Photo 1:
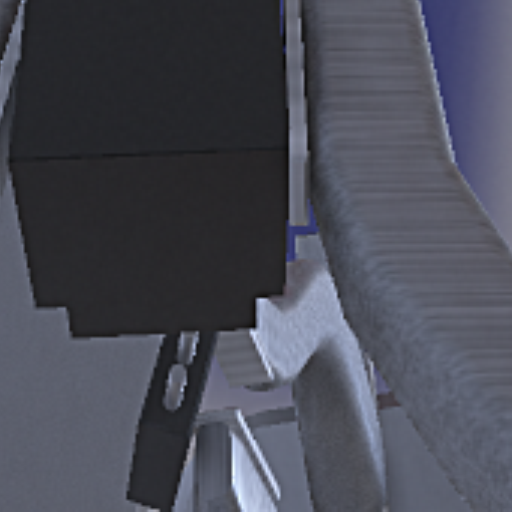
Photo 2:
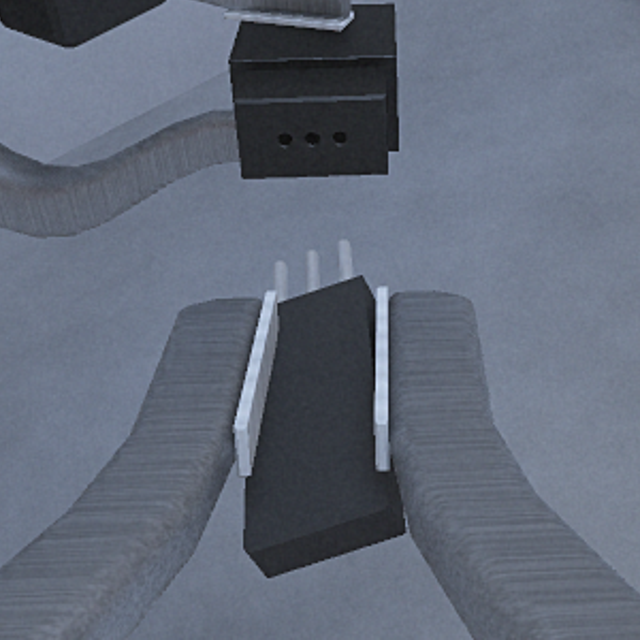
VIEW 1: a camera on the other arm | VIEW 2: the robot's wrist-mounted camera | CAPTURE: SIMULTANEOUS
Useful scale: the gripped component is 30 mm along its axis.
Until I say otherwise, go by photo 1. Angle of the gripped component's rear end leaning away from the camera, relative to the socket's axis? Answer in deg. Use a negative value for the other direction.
6
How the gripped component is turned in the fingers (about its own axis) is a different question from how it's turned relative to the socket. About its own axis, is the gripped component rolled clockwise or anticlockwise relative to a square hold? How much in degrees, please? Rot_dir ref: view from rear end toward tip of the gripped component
anticlockwise, 17°
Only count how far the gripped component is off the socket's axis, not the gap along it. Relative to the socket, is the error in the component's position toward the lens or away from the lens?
Away from the lens
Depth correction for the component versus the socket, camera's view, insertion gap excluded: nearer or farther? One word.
nearer
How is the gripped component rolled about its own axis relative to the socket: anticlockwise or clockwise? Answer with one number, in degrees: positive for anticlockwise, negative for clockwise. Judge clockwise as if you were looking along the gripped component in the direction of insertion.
18
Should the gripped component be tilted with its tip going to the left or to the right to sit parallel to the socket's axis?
left
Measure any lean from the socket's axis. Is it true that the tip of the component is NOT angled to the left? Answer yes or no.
yes
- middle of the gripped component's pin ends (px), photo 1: [190, 328]
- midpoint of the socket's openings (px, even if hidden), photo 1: [165, 196]
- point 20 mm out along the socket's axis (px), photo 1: [173, 329]
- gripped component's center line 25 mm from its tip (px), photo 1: [170, 426]
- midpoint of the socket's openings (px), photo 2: [312, 139]
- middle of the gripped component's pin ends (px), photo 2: [311, 255]
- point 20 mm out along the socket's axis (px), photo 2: [300, 244]
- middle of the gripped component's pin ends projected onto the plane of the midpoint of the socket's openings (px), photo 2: [324, 130]
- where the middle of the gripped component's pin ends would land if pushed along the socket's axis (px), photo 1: [184, 174]
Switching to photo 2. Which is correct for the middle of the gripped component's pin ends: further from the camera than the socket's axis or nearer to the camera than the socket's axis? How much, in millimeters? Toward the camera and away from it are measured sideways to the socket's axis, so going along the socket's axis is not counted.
nearer, 1.5 mm
